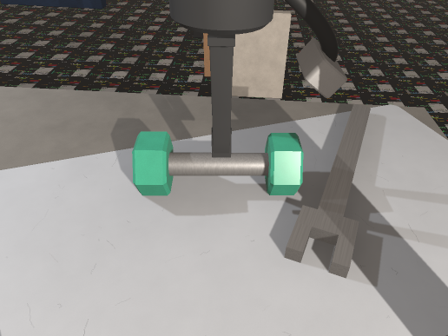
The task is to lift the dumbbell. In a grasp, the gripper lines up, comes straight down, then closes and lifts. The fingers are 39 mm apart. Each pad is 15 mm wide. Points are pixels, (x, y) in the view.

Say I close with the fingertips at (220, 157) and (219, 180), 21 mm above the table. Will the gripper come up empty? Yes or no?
No
